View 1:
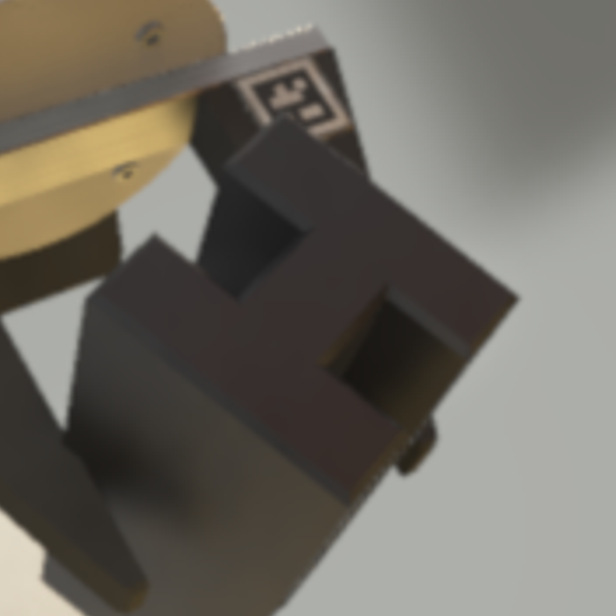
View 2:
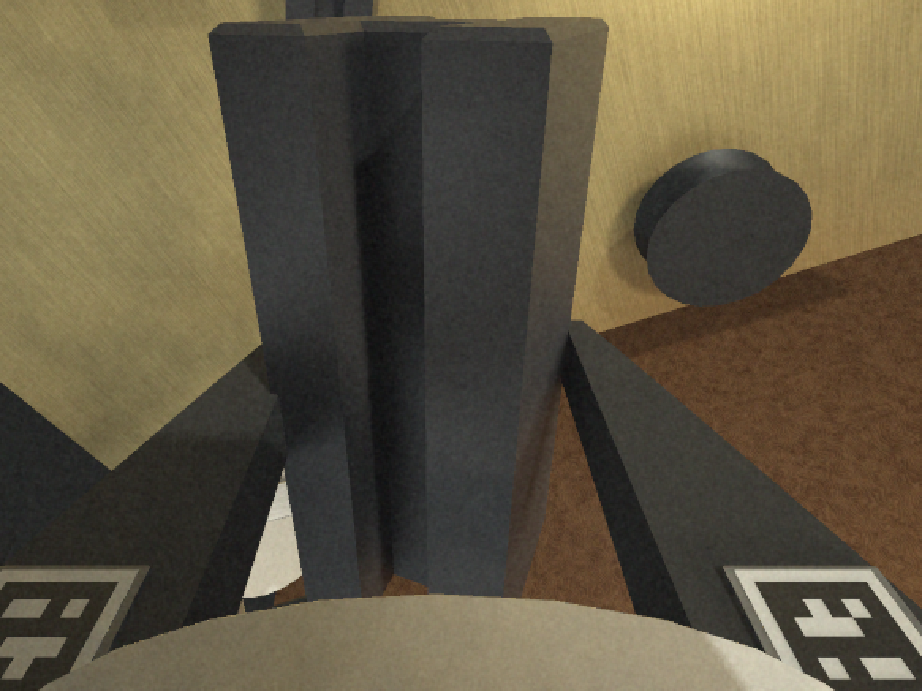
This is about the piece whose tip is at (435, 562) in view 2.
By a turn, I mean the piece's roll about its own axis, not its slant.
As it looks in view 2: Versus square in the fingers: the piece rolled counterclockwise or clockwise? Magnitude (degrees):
Clockwise, 22.2 degrees

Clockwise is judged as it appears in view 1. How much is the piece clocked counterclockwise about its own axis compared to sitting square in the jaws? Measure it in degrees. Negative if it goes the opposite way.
22.2

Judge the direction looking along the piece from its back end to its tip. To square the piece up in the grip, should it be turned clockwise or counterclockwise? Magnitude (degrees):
Counterclockwise, 22.2 degrees
